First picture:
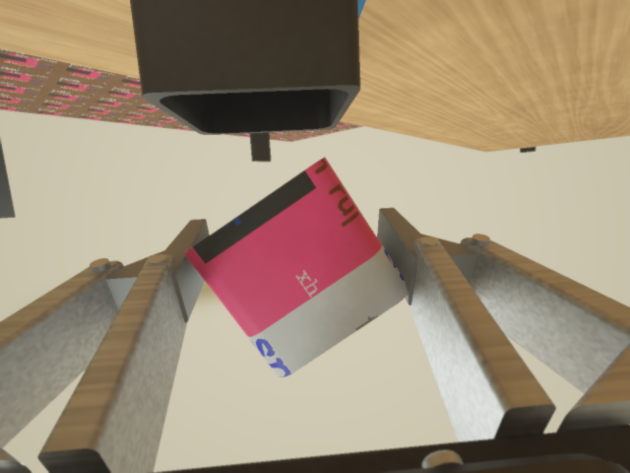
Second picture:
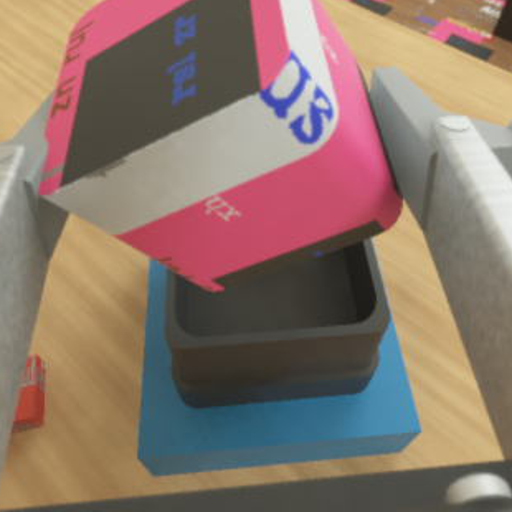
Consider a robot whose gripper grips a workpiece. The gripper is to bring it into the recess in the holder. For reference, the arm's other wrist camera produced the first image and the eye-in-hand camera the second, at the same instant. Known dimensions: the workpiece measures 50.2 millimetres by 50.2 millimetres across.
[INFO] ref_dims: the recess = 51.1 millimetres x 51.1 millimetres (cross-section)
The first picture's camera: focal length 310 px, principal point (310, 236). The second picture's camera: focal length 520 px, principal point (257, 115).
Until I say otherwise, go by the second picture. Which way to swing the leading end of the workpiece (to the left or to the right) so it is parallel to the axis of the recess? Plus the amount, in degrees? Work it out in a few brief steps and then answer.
Leading end at (282, 166)
30 mm back along its center line: (209, 94)
If it were straight, that would be at (286, 74)
The difference has a component of 76.7 px to the left
At about 5.03 px/mm, that's 76.7 / 5.03 = 15.2 mm
Its back end leans asin(15.2 / 30) = 30° that way, so its leading end points to the right
Answer: left, 30°

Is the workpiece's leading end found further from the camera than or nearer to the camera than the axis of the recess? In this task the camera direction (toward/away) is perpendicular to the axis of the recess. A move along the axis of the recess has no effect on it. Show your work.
The second picture: leading end at (282, 166), recess at (269, 236)
The first picture: leading end at (260, 203), recess at (262, 116)
Let g be the gap along the axis, d the offset away from the second picture's camera, and s the offset to the right in the second picture
s ≈ 2.7 mm
In the second picture it looks 16.3 mm out along the axis: 0.49 g + 0.87 d - 0.02 s = 16.3
In the first picture it looks 28.5 mm out along the axis: 0.97 g + 0.23 d - 0.01 s = 28.5
Solving: g = 28.8 mm, d = 2.6 mm
Answer: further

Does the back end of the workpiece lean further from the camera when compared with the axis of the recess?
no

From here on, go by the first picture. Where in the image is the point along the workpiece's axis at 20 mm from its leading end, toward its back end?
(293, 249)

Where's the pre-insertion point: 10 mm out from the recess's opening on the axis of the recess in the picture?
(264, 147)

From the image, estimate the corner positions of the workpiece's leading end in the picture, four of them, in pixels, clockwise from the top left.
(176, 257), (327, 153), (314, 168), (219, 233)

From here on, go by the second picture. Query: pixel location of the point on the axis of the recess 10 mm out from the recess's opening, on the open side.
(269, 217)

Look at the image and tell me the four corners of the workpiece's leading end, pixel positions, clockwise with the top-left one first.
(196, 129), (356, 52), (411, 223), (197, 298)

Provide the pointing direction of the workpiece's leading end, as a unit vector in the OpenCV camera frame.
[0.52, 0.55, 0.66]

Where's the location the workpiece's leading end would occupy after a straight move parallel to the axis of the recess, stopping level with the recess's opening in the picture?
(279, 229)

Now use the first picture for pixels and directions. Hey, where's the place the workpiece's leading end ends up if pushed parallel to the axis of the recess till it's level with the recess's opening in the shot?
(254, 118)
